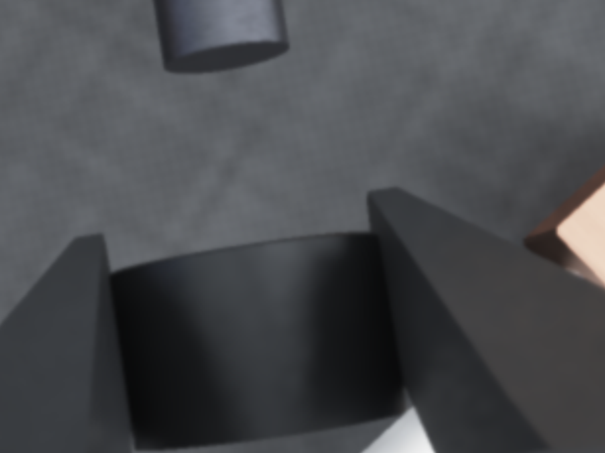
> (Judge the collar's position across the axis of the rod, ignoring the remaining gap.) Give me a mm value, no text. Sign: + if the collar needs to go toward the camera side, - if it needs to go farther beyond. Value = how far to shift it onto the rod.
-4.0
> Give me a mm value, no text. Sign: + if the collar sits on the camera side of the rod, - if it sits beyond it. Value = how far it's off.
4.0
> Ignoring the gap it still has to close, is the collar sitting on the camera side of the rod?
Yes
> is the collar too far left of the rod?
yes
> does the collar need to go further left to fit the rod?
no
